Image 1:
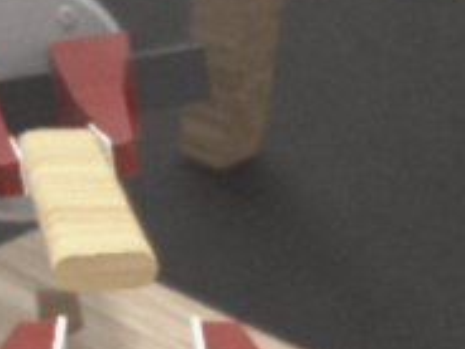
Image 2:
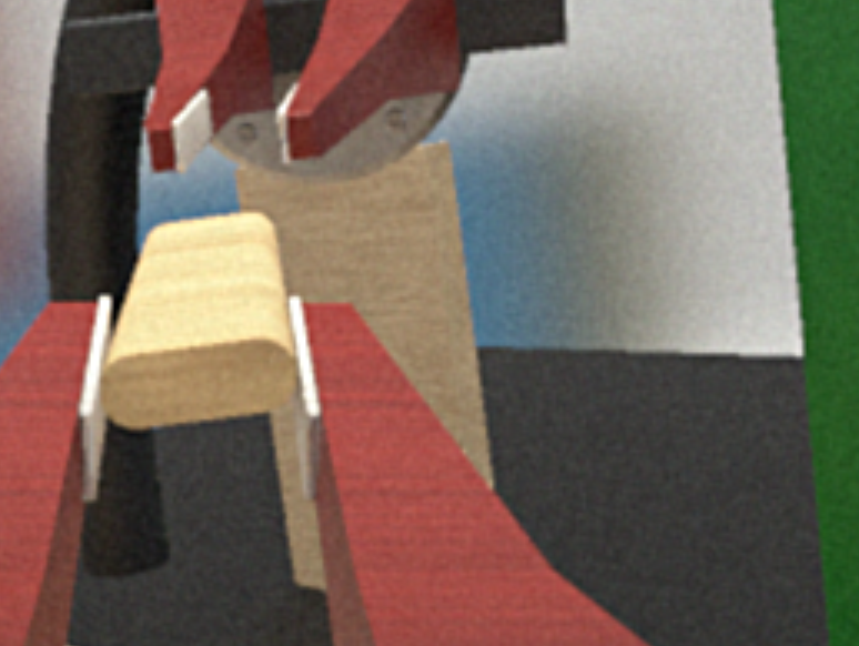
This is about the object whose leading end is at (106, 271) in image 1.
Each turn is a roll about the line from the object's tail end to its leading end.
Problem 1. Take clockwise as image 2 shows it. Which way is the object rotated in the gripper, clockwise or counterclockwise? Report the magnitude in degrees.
counterclockwise, 8 degrees

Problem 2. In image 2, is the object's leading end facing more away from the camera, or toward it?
away

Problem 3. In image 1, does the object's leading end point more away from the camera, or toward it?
toward
